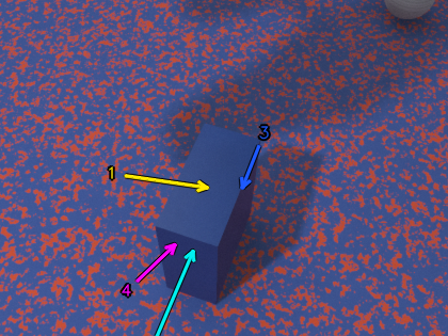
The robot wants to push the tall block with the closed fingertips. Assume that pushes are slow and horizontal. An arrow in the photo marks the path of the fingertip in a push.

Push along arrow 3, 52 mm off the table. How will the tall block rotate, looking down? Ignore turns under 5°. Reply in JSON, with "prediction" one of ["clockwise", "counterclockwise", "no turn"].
{"prediction": "clockwise"}

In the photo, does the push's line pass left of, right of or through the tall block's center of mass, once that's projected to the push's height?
Right of it

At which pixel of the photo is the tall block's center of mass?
(210, 218)

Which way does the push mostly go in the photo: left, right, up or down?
down
